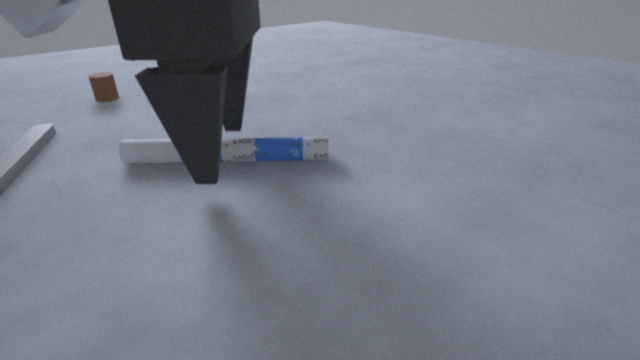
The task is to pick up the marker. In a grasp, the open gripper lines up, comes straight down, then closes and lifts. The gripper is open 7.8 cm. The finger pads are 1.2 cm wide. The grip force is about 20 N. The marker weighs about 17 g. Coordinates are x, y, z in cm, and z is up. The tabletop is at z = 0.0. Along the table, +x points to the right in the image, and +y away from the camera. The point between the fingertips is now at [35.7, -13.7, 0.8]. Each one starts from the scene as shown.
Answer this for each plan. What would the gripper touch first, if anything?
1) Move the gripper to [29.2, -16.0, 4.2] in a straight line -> Nothing
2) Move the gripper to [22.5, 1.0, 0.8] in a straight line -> The marker
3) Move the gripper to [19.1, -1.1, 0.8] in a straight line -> The marker
